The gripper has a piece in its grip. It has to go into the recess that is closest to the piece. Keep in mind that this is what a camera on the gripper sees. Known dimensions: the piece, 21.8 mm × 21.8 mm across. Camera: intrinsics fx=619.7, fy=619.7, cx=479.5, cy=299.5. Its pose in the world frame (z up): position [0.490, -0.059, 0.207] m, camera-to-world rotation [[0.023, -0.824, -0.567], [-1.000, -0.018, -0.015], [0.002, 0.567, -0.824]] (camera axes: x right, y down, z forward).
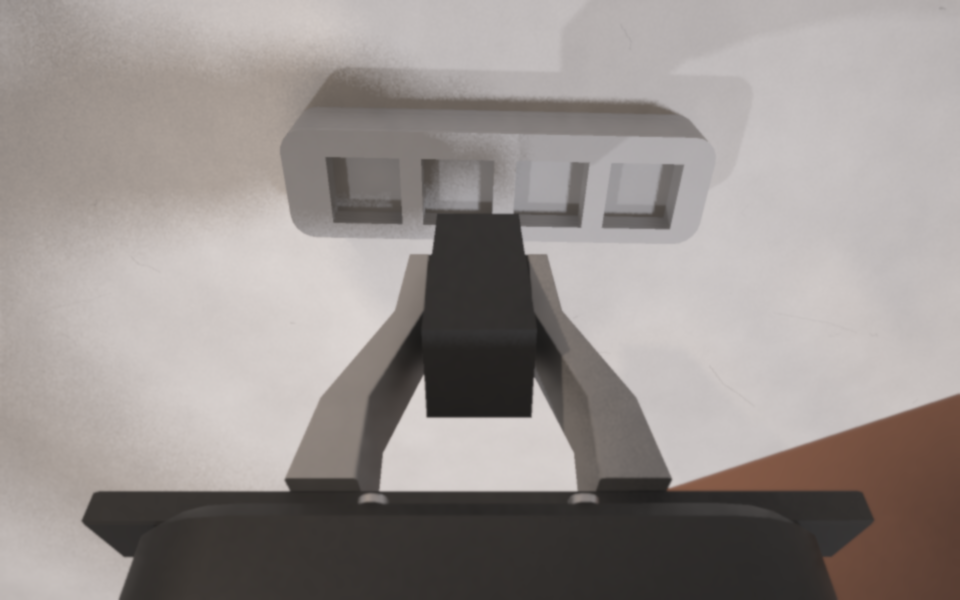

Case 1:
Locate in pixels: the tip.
(478, 250)
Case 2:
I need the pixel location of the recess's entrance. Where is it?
(457, 193)
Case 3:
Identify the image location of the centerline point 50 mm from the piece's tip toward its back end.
(479, 357)
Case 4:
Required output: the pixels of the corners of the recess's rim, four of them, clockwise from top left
(421, 158), (494, 160), (492, 226), (423, 224)
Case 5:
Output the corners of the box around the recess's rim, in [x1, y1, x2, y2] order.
[421, 158, 494, 226]
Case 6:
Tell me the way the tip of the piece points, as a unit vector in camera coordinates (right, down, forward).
[-0.01, -0.51, 0.86]
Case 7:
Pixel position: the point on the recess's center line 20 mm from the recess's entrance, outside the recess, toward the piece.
(455, 222)
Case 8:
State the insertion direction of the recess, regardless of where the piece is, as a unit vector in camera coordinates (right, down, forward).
[0.00, -0.57, 0.82]
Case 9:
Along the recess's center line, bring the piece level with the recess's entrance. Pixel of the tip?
(478, 193)
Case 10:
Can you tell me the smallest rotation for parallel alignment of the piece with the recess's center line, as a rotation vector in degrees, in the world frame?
[0, -4, 0]
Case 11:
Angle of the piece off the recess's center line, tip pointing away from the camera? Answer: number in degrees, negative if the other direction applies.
4
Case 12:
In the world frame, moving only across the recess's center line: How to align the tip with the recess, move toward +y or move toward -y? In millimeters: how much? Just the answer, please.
+y, 7 mm
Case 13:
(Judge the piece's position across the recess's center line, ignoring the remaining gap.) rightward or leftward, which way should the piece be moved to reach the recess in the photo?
leftward
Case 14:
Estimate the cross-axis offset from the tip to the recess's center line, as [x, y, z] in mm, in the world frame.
[-0.2, 6.6, 0.0]
